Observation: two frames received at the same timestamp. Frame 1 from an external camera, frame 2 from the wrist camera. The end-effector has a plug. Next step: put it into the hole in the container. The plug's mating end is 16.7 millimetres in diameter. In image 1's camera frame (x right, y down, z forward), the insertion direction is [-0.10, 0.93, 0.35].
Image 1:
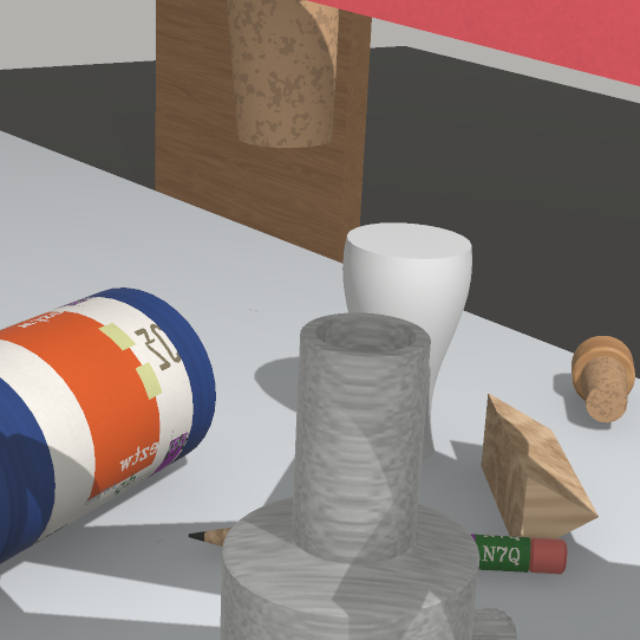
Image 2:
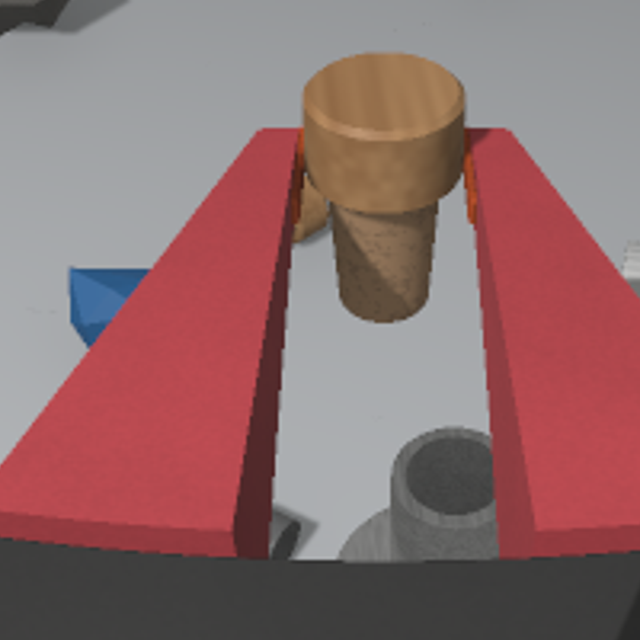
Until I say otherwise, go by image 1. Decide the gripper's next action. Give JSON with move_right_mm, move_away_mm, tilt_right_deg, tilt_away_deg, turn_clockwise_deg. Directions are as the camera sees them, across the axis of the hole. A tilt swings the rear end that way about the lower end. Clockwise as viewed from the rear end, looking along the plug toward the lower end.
{"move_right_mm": 14.7, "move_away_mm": 9.5, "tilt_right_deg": 3, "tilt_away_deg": -1, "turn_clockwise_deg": 0}
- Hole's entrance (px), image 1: (366, 333)
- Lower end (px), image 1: (285, 138)
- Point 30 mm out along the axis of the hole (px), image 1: (376, 165)
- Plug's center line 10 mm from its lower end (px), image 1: (284, 73)
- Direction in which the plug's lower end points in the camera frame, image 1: [-0.05, 0.94, 0.35]
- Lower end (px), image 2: (383, 292)
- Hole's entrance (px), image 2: (455, 475)
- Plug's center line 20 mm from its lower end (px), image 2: (383, 195)
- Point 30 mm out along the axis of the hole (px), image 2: (463, 369)
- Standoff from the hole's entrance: 35.5 mm
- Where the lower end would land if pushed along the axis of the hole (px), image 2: (383, 423)
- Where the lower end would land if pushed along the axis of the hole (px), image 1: (277, 349)
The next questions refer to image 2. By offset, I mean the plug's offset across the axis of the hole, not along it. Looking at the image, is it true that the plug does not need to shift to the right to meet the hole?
No
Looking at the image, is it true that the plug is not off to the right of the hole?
Yes
